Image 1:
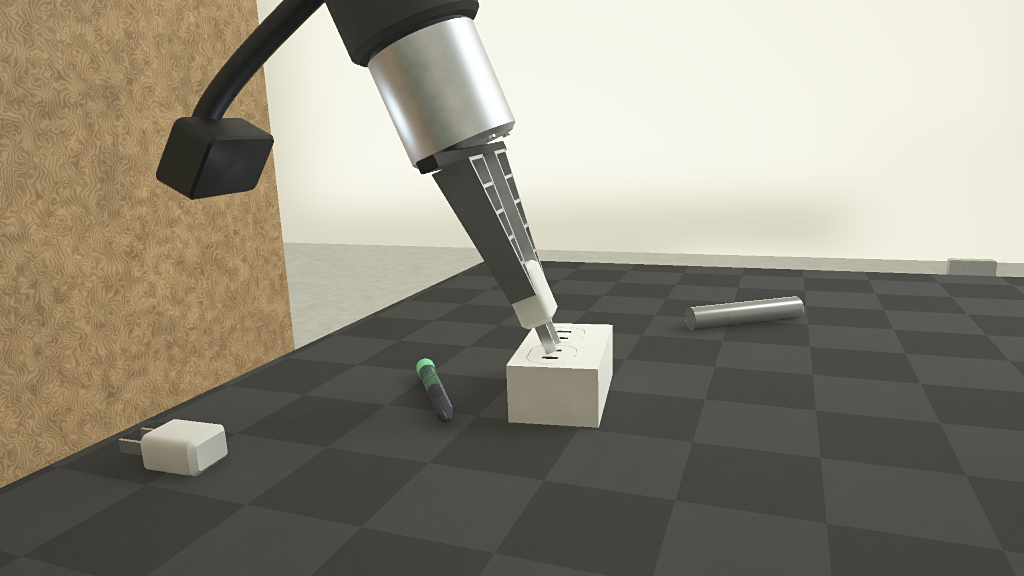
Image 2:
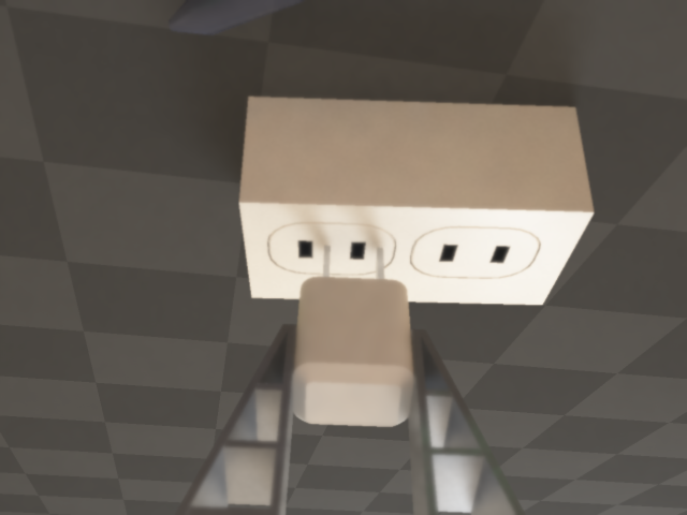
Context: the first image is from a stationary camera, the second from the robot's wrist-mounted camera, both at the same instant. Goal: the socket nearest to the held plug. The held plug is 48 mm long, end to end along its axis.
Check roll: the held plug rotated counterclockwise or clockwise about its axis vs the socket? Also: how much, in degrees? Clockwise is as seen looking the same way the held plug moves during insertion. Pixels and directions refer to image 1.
0 deg

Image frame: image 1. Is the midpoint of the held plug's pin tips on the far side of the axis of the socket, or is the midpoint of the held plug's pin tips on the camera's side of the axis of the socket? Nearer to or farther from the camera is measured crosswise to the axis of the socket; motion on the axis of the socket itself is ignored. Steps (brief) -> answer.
Image 1: tip at [554, 348], socket at [551, 353]
Image 2: tip at [353, 255], socket at [331, 250]
Let g be the gap along the axis, d the offset away from image 1's camera, and s the offset to the right in image 1
s ≈ 1.1 mm
In image 1 it looks 2.9 mm out along the axis: 0.95 g + 0.31 d = 2.9
In image 2 it looks 5.3 mm across the axis (right is positive): 0.99 d + 0.16 s = 5.3
Solving: g = 1.4 mm, d = 5.2 mm
Answer: Far side

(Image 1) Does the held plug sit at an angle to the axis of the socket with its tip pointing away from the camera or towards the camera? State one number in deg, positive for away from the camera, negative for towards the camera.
-3

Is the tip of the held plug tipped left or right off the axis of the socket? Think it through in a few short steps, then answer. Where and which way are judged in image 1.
Tip at [554, 348]
20 mm back along its center line: [539, 314]
If it were straight, that would be at [553, 312]
The difference has a component of 14.0 px left
At about 1.9 px/mm, that's 14.0 / 1.9 = 7.4 mm
Its back end leans asin(7.4 / 20) = 22° that way, so its tip points right
Answer: Right
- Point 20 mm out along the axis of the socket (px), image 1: [551, 317]
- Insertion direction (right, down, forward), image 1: [0.04, 0.97, 0.22]
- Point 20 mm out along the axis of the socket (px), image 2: [330, 324]
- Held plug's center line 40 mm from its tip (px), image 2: [352, 376]
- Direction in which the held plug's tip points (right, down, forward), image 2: [0.01, -0.62, 0.79]
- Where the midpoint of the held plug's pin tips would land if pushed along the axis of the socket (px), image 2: [353, 251]
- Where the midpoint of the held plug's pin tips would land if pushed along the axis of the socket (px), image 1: [554, 350]

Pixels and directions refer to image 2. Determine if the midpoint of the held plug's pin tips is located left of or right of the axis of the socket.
Right
